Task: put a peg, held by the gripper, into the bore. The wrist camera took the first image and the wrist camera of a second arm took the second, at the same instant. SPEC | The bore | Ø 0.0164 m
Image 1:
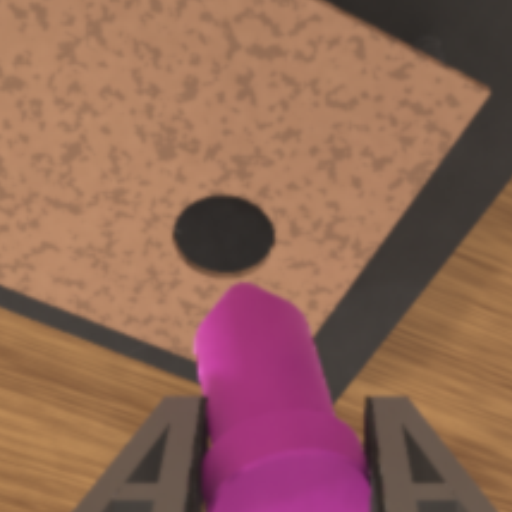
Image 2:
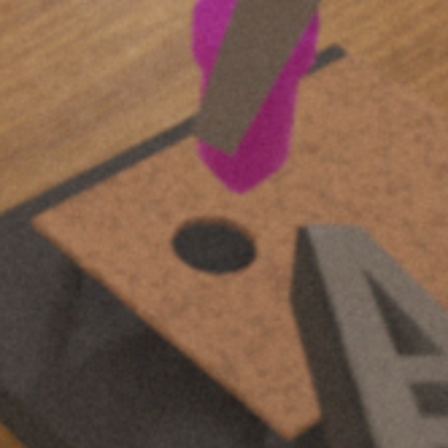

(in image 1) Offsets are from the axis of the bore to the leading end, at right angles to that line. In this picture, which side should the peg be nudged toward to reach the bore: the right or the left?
It should be nudged toward the left.

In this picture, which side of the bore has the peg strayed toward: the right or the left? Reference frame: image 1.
It has strayed toward the right.

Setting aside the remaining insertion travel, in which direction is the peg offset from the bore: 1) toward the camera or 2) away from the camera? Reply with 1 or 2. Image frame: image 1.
1

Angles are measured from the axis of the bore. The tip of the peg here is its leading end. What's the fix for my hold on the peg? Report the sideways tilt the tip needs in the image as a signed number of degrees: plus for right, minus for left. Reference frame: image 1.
10°

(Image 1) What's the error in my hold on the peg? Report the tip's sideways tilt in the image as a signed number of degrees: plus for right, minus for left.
-10°
